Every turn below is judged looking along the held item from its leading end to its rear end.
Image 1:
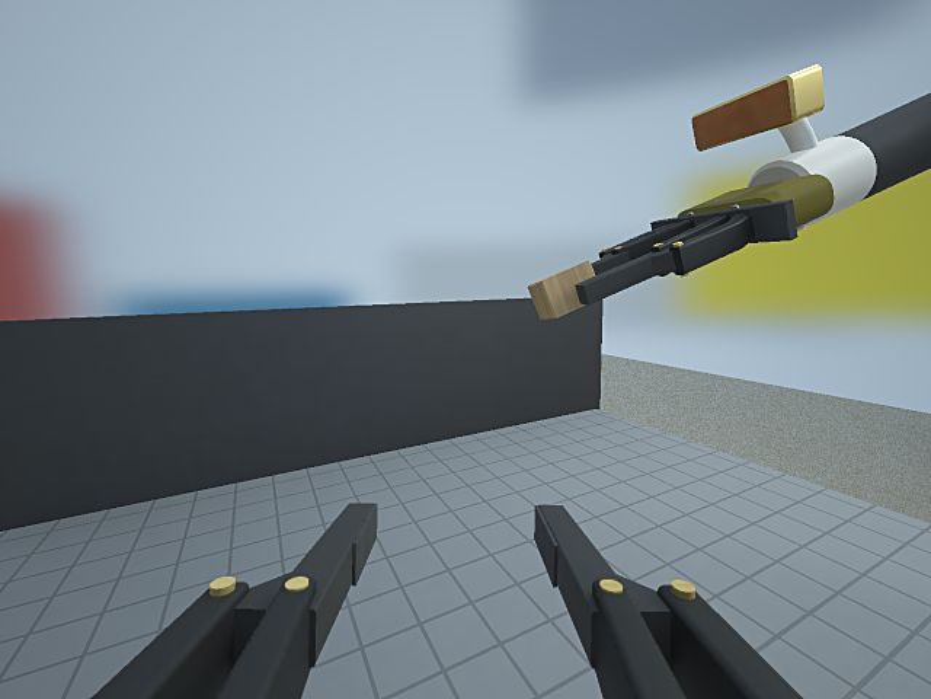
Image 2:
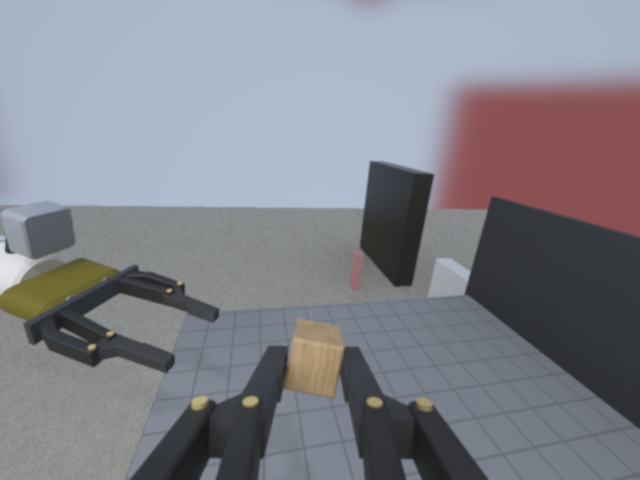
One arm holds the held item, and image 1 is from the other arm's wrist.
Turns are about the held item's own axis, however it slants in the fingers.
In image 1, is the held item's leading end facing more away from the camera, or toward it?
toward
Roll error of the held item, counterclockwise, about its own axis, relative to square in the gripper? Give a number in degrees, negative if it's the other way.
+10.1
